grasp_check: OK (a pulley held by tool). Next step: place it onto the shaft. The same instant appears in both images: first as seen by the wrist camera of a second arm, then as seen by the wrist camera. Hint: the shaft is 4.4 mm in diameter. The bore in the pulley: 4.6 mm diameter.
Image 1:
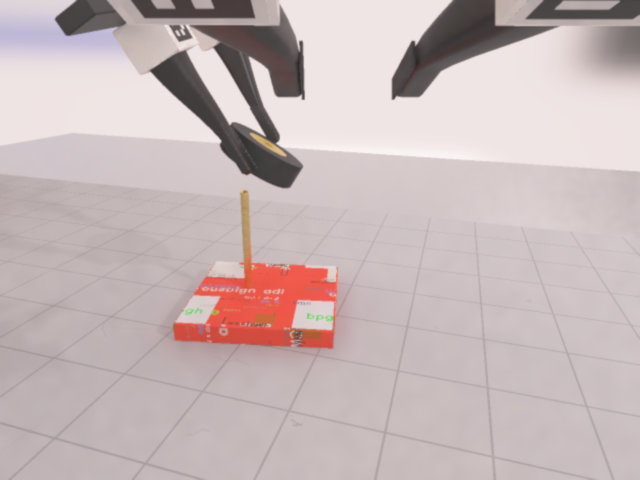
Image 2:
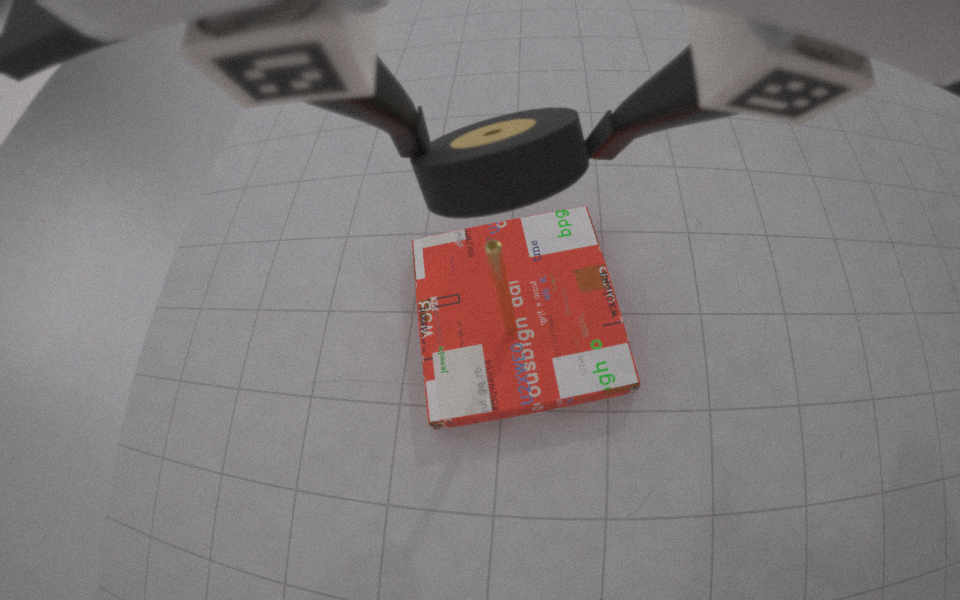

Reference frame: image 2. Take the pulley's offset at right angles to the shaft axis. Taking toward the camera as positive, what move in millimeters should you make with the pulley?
7.7 mm

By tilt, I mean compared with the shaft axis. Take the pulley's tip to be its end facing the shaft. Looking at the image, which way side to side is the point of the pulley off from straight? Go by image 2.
Right

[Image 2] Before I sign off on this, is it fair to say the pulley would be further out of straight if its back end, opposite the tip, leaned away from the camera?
Yes

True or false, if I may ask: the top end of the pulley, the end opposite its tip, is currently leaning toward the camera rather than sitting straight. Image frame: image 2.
False

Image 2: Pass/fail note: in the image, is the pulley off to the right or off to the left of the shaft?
Off to the right
